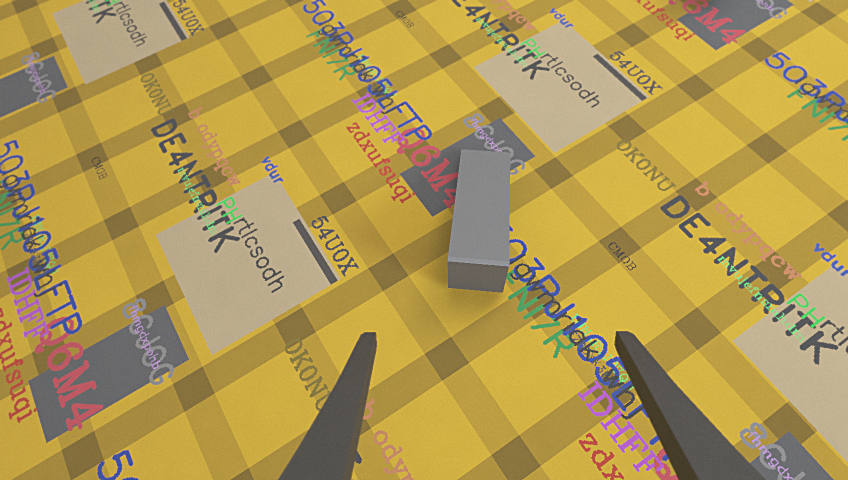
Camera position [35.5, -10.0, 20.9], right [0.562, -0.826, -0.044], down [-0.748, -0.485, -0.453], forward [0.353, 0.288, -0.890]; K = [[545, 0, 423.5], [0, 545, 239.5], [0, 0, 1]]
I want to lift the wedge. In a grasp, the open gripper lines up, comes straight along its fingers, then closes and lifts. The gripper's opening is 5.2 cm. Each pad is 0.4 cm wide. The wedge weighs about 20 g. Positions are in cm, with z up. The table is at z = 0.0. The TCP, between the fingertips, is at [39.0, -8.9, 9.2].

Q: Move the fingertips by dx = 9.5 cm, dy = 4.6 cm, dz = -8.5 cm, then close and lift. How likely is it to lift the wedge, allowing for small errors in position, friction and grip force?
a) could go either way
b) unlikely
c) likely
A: a
